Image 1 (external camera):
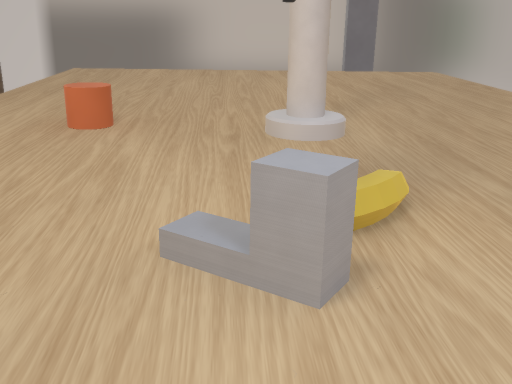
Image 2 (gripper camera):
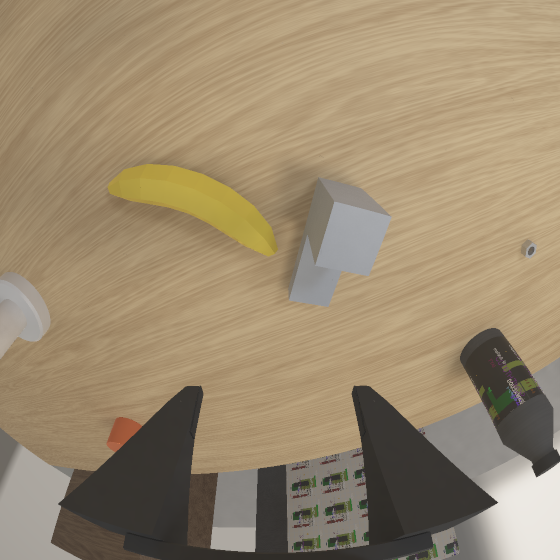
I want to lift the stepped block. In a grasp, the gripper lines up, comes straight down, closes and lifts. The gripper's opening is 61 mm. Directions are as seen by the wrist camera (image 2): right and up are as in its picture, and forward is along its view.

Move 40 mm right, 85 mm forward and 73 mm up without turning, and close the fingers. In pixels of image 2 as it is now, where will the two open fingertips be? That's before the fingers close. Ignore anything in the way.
(293, 237) and (379, 239)

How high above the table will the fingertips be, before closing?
21 mm

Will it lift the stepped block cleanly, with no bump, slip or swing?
Yes
